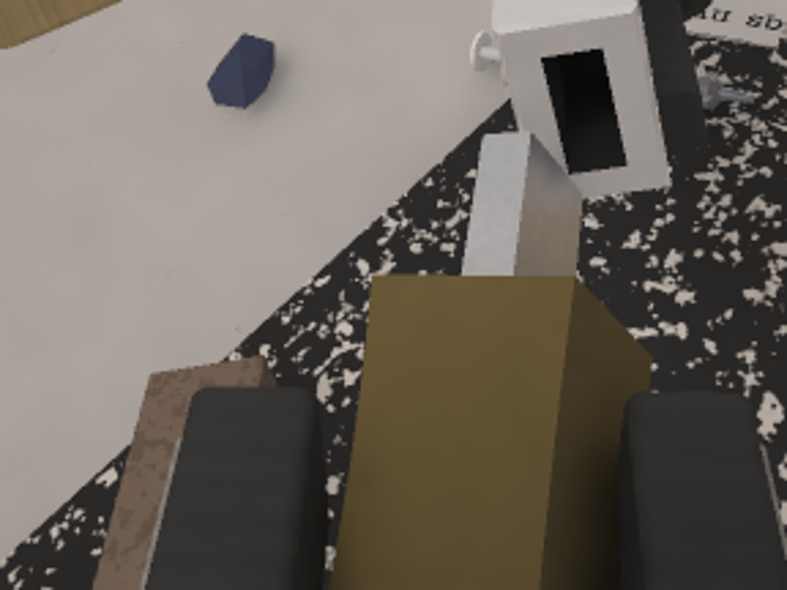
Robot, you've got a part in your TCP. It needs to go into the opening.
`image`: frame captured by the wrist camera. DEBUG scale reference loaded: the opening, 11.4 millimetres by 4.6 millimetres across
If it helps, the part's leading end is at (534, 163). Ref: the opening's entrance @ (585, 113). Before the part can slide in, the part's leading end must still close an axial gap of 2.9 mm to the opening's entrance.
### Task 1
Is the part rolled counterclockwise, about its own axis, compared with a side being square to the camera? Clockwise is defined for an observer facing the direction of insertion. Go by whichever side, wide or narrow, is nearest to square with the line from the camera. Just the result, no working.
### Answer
yes

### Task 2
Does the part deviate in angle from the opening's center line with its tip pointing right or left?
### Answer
right

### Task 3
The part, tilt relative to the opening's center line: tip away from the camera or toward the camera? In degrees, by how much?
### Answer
toward, 23.6°

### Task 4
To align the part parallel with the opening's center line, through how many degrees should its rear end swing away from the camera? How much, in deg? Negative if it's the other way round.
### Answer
-23.6

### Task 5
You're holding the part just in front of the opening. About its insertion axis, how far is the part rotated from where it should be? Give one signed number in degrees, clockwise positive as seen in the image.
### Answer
-9.9°

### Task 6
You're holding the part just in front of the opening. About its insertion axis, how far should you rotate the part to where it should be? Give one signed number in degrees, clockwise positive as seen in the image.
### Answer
+9.9°

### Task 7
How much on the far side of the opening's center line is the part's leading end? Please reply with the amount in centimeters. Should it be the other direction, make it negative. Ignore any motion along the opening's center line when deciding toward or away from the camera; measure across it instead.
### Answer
0.21

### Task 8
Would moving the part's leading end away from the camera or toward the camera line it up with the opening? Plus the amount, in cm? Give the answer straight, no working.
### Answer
toward, 0.21 cm

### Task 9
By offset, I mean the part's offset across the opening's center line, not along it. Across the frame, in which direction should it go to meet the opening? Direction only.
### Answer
right

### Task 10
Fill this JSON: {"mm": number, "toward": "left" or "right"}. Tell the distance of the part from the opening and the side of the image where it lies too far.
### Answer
{"mm": 4.0, "toward": "left"}

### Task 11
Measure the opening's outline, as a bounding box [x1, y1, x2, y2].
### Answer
[540, 47, 627, 174]

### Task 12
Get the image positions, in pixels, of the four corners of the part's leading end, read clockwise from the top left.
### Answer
(485, 134), (531, 131), (581, 191), (538, 192)

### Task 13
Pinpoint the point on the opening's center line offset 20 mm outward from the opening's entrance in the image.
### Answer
(604, 341)

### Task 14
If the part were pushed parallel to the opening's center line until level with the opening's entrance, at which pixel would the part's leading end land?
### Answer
(534, 136)

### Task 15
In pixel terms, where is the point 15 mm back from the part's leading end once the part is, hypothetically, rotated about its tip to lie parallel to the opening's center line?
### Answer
(538, 337)
